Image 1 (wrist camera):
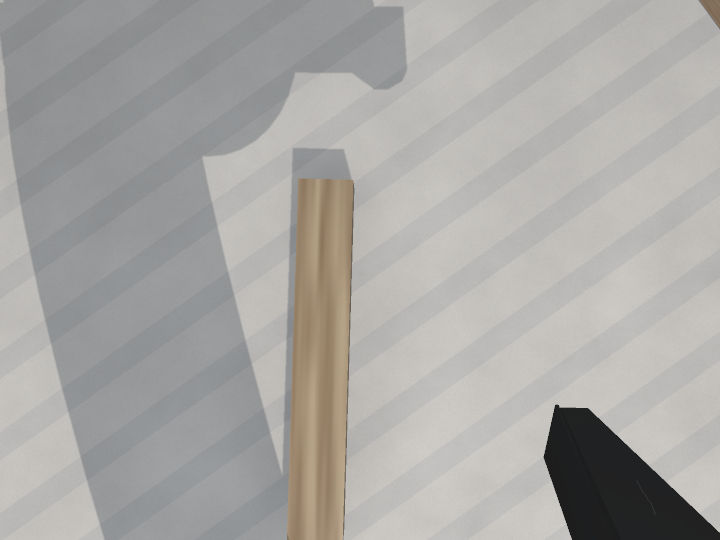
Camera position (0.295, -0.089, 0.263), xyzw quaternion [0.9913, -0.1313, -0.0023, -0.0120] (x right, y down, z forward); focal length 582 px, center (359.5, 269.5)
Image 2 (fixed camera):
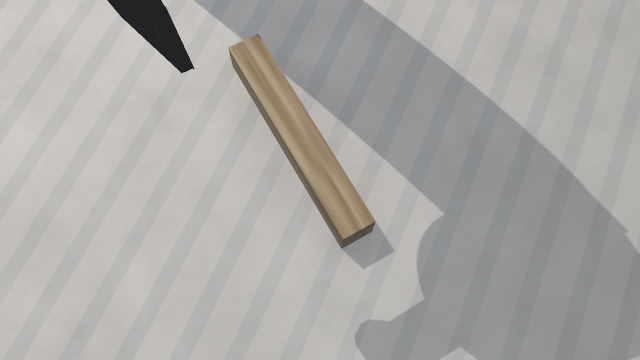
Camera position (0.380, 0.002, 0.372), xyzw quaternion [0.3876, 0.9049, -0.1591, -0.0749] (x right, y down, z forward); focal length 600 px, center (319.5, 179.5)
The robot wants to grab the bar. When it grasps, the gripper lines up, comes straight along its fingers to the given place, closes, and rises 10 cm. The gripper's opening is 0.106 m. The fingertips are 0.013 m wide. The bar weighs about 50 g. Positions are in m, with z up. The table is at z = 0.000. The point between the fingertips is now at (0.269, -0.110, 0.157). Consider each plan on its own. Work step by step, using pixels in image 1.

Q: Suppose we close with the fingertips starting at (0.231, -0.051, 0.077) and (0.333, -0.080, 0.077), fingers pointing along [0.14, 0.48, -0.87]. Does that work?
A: Open fingertips: (140, 219) and (471, 223)
Their height above the table: 0.077 m
Way in: clear.
Between the pads: nothing. They close 0.058 m short of it.
Answer: No.

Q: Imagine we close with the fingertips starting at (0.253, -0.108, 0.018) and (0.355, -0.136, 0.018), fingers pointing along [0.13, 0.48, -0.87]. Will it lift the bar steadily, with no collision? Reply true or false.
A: Open fingertips: (280, 351) and (533, 353)
Their height above the table: 0.018 m
Way in: clear.
The fingers overlap it by 0.010 m from their tips.
Width at the pads: 0.022 m
Once gripped, the pads press on it head-on.
Weight: about 50 g
Center of mass: (322, 359)
The pads can hold that.
Answer: true
